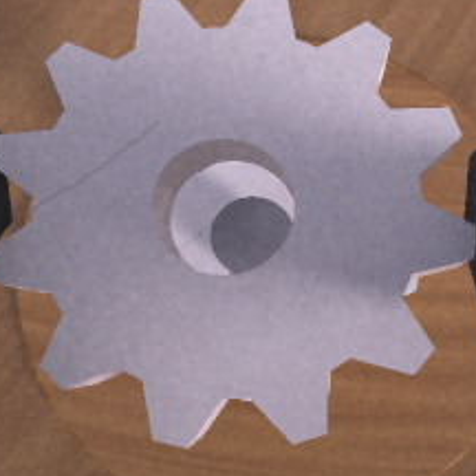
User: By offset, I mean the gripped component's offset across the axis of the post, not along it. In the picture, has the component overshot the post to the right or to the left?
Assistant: It has overshot to the left.
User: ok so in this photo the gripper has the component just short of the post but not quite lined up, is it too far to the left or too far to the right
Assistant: too far to the left
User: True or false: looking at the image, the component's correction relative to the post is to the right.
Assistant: True
